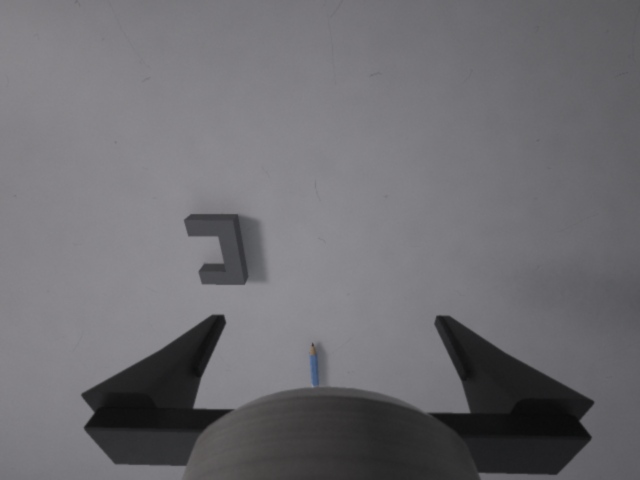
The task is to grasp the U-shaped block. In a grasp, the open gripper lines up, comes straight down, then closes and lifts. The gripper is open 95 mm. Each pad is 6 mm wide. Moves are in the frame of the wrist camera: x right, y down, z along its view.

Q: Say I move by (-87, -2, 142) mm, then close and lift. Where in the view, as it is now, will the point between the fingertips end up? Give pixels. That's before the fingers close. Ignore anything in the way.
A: (238, 273)

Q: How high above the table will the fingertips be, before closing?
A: 4 mm

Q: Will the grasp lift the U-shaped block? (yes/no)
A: yes

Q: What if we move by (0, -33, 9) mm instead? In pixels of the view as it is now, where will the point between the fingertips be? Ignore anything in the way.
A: (328, 246)

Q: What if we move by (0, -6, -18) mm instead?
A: (330, 318)

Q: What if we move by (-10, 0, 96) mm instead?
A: (312, 283)

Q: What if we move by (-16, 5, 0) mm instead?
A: (294, 329)

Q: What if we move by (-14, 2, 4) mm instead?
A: (297, 319)

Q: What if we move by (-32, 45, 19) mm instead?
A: (266, 392)

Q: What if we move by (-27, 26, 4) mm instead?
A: (271, 369)

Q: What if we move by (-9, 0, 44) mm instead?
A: (312, 297)
